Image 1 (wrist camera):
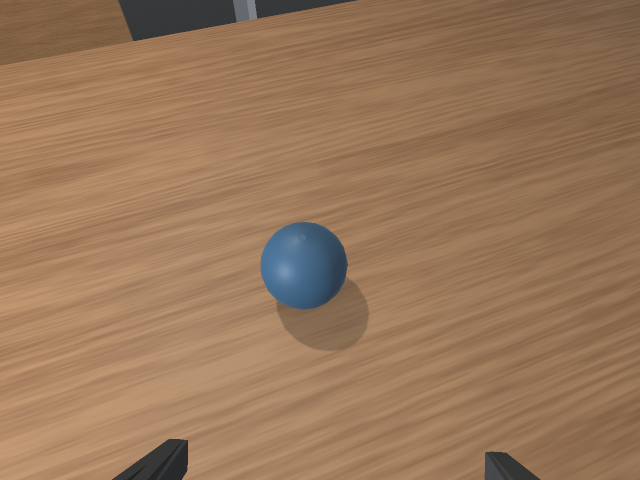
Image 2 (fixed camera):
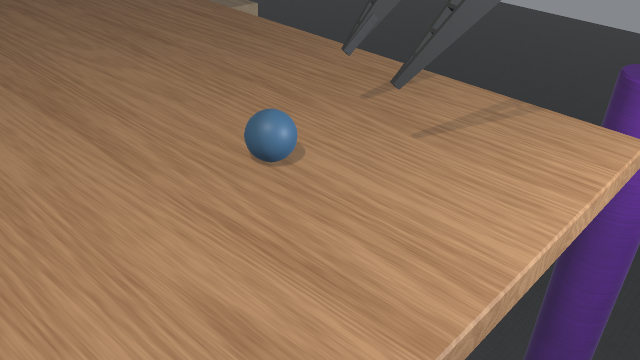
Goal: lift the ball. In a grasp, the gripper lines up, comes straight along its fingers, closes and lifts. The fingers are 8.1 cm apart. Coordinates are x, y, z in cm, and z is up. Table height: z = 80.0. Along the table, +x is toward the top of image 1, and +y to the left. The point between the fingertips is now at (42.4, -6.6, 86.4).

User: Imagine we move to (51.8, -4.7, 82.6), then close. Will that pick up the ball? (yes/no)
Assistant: yes

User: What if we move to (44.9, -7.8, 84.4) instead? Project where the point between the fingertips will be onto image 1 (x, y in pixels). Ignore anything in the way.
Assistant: (366, 393)

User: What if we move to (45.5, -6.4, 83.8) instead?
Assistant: (326, 382)

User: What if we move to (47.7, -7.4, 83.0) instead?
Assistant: (352, 337)
